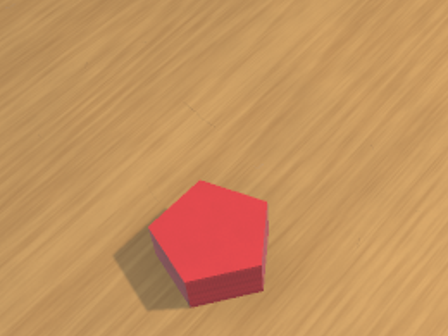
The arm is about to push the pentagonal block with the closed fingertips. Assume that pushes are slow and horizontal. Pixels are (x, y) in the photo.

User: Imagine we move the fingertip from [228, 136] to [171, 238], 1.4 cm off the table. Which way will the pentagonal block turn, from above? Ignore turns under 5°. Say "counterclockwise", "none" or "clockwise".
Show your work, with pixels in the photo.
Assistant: In the photo, it goes mostly down.
The center of mass is at [214, 244].
The push's line passes left of the center of mass.
Pushing down, left of the center of mass, turns it counterclockwise.
Answer: counterclockwise
